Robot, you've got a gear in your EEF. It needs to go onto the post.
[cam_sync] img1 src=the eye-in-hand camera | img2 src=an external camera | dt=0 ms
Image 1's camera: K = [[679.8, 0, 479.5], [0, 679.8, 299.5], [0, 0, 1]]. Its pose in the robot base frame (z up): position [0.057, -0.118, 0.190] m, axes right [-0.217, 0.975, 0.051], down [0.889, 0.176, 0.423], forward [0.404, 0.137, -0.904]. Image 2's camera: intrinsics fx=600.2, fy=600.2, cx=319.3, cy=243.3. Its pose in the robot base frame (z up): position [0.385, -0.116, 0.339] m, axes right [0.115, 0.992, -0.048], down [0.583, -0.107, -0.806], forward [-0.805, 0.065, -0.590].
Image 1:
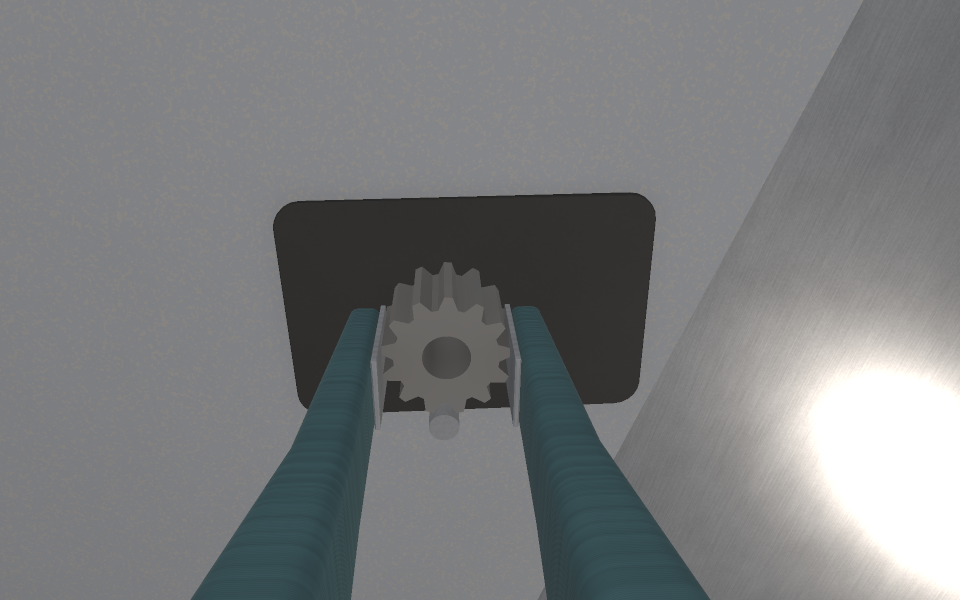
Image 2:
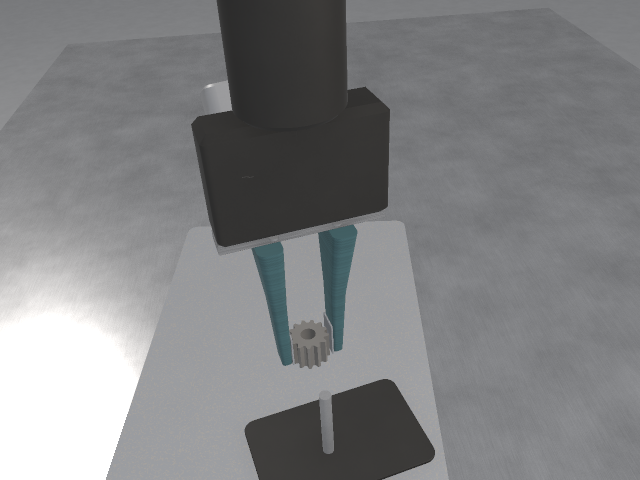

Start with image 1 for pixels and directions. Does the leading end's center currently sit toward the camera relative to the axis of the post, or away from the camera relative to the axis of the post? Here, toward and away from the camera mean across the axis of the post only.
Toward

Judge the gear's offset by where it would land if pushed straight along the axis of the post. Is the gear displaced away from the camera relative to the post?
No

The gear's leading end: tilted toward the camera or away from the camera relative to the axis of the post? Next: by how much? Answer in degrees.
0°

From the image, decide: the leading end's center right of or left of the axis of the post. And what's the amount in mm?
Right, 0.6 mm

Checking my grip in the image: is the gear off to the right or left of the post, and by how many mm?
Right, 0.6 mm

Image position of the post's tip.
[444, 427]

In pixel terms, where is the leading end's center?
[446, 317]

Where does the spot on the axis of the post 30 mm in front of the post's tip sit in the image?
[444, 517]

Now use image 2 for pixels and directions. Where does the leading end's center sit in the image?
[309, 353]

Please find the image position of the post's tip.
[325, 395]

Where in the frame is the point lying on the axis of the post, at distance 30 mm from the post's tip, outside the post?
[322, 360]

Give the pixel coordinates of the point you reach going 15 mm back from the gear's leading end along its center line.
[308, 336]

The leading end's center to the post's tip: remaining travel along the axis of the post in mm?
3.9 mm

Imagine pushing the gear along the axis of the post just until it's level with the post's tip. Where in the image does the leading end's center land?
[310, 358]

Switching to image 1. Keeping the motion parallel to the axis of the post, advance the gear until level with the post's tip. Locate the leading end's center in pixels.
[445, 309]
